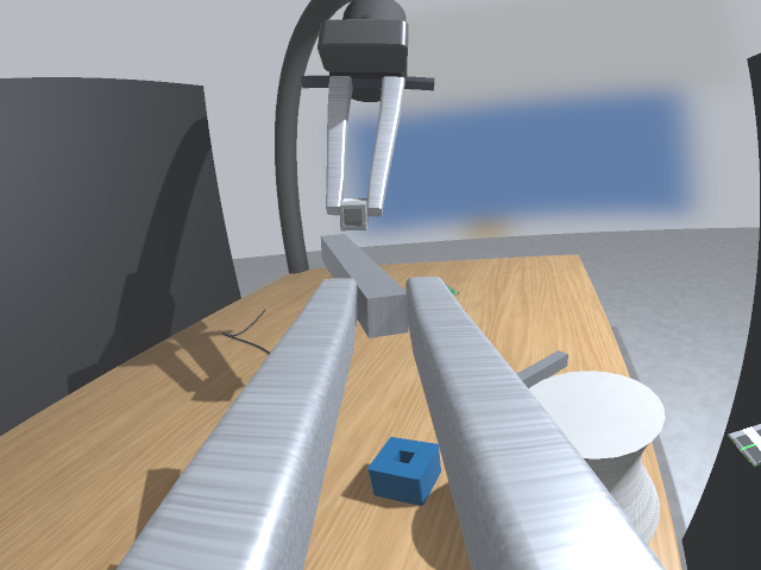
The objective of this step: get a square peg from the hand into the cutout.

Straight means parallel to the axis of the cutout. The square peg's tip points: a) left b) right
a

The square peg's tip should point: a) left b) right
b

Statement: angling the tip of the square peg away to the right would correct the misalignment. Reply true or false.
true

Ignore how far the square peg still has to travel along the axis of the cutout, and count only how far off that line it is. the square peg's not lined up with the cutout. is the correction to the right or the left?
to the right

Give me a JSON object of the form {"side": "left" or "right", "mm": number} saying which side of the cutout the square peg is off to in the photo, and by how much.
{"side": "left", "mm": 3.8}

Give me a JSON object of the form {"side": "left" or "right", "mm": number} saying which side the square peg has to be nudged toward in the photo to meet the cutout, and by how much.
{"side": "right", "mm": 3.8}
